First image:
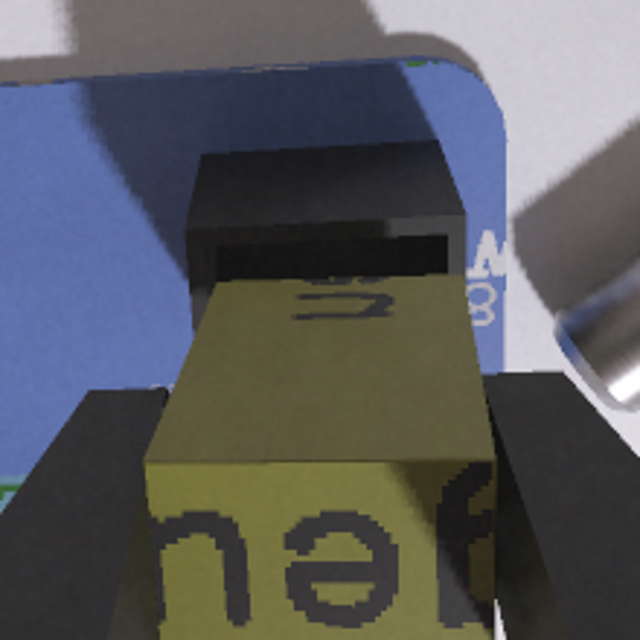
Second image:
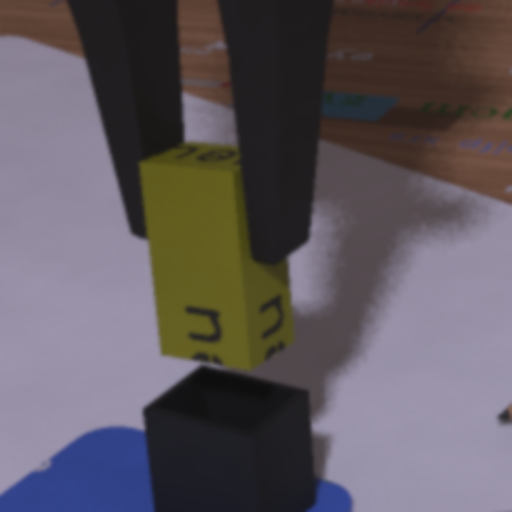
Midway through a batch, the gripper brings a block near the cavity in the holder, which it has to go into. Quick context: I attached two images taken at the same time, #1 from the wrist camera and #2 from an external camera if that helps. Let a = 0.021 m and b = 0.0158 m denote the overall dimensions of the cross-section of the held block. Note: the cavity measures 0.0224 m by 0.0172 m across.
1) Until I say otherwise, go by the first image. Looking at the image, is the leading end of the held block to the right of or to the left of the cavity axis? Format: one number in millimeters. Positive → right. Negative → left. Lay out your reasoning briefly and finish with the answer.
Tip at (342, 364), cavity at (328, 325)
Gap along the axis ≈ 11.1 mm
Pushed straight in, it lands at (338, 317)
Its miss has a component of 10.3 px right
Scale that way ≈ 10.6 px/mm
Offset = 10.3 / 10.6 = 1.0 mm
So: 1.0
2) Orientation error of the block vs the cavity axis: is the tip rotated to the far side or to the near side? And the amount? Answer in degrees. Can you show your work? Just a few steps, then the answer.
Tip at (342, 364)
30 mm back along its center line: (327, 515)
If it were straight, that would be at (356, 544)
The difference has a component of 29.0 px to the near side
At about 12.89 px/mm, that's 29.0 / 12.89 = 2.2 mm
Its back end leans asin(2.2 / 30) = 4° that way, so its tip points to the far side
So: far side, 4 degrees
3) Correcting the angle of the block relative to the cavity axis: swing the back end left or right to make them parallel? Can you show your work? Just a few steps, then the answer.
Tip at (342, 364)
30 mm back along its center line: (327, 515)
If it were straight, that would be at (356, 544)
The difference has a component of 27.1 px left
At about 14.91 px/mm, that's 27.1 / 14.91 = 1.8 mm
Its back end leans asin(1.8 / 30) = 3° that way, so its tip points right
So: right
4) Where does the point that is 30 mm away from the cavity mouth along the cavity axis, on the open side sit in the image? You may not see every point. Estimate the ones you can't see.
(338, 477)
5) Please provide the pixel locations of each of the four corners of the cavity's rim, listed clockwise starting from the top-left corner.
(204, 246), (447, 233), (448, 402), (217, 411)
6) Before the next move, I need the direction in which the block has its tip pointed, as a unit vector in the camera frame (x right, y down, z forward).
[0.14, -0.32, 0.94]
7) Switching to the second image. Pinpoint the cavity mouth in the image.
(226, 399)
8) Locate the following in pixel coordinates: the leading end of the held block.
(228, 348)
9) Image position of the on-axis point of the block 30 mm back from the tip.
(214, 201)
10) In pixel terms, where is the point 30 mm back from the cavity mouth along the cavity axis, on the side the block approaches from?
(213, 261)
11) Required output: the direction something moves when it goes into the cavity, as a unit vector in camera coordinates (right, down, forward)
[0.05, 0.89, 0.46]
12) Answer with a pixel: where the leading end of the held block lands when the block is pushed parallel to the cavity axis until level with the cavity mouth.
(232, 398)
